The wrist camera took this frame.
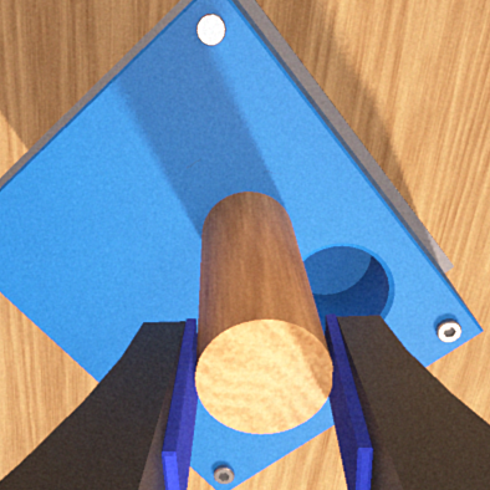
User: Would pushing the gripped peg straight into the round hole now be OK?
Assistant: Not yet. Swing the gripped peg's back end 2° to the left and 2° nearer to the camera, pivoting on its tip. Shift the gripped peg 15.9 mm to the right and 17.0 mm further from the camera. Then push it straight in.

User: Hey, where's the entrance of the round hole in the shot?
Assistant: (338, 294)

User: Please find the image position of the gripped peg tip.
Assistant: (247, 235)

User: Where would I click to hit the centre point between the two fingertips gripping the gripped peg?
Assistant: (261, 346)

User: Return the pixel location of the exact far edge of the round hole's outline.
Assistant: (345, 338)

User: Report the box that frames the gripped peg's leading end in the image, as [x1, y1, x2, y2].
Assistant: [201, 191, 292, 276]

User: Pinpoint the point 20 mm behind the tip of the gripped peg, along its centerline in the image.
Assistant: (252, 280)

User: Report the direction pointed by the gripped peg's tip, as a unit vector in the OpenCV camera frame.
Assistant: [0.00, -0.49, 0.87]

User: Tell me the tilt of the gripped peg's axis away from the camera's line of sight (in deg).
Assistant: 22

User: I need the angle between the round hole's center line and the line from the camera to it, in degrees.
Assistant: 26

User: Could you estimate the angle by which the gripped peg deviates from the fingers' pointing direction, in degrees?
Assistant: 4

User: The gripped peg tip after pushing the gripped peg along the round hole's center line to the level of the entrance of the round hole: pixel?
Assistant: (247, 232)
